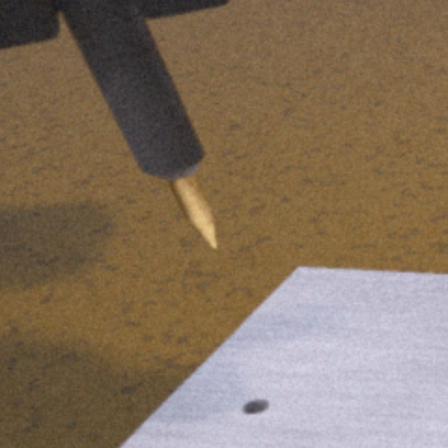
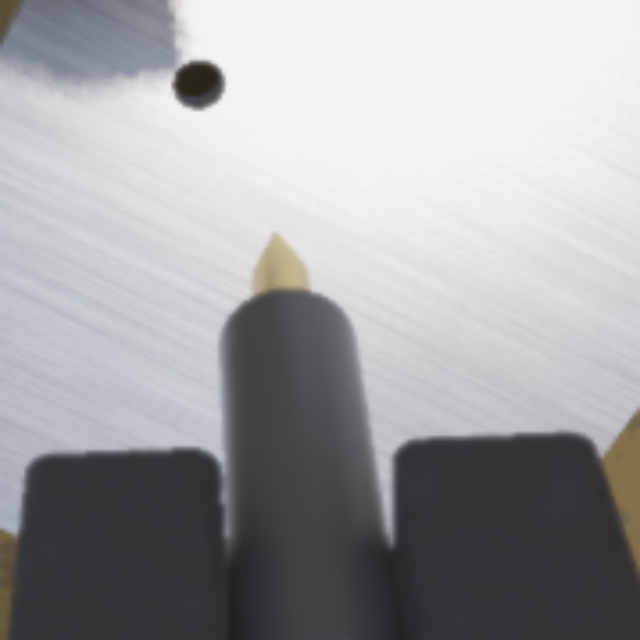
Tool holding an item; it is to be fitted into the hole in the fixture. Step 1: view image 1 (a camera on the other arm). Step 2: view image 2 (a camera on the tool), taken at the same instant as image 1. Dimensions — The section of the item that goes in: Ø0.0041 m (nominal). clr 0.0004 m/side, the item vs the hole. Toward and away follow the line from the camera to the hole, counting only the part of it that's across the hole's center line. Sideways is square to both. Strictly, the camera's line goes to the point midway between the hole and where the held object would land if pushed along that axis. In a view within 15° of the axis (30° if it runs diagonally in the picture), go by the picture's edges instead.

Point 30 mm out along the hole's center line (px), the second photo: x=241, y=209
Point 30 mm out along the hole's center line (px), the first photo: x=201, y=253

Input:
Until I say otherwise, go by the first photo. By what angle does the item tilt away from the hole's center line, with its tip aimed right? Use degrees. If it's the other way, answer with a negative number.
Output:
6

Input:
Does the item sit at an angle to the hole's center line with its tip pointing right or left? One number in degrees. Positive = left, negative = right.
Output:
-6
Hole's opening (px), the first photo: x=255, y=406

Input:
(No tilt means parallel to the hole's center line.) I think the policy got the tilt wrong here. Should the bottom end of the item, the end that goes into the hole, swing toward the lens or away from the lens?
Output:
toward

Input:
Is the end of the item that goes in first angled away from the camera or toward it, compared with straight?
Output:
away
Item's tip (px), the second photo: x=275, y=235
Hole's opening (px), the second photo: x=199, y=84

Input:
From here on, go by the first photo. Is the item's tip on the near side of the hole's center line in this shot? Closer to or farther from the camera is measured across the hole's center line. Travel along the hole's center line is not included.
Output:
Yes

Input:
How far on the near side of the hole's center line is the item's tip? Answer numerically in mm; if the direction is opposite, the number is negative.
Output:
1.8
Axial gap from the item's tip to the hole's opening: 31.3 mm
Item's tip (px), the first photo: x=214, y=247
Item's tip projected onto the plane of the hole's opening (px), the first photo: x=270, y=408
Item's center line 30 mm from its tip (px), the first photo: x=123, y=57
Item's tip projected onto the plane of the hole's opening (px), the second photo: x=225, y=101

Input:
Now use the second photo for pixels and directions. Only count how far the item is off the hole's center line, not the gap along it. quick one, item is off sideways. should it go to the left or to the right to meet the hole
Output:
to the left
